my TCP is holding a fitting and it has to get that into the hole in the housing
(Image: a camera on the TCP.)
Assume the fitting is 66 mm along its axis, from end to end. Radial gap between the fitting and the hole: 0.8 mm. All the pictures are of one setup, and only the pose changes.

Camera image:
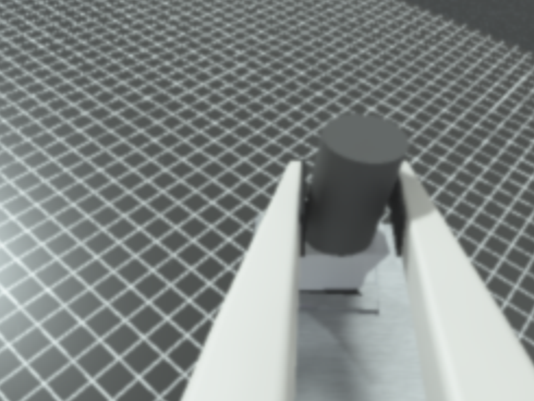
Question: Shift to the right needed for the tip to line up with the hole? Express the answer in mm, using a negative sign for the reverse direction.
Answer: 0
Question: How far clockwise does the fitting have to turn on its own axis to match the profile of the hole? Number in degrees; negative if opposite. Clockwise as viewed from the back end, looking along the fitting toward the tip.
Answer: 9
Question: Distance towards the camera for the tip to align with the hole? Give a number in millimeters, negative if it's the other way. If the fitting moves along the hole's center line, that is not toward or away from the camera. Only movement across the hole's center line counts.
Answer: 0

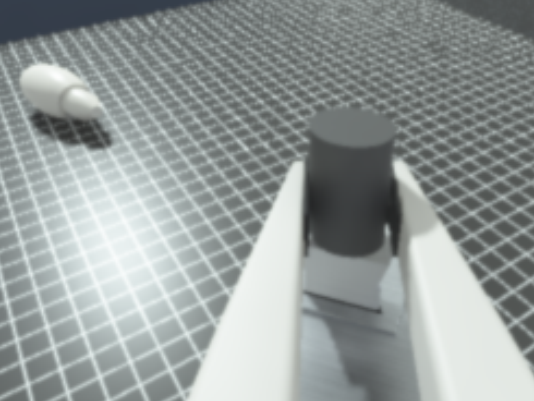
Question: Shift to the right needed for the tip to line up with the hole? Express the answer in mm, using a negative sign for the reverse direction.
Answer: 0
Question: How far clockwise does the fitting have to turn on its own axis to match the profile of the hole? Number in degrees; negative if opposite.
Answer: 0
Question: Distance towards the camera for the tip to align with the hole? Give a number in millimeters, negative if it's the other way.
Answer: 0

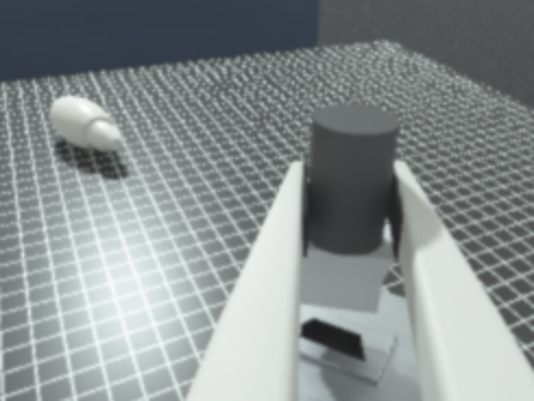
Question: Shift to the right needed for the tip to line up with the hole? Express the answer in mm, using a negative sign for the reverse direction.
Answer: -1
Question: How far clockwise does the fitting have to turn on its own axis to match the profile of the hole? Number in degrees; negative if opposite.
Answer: 16
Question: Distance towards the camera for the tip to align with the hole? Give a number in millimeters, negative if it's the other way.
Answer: 5
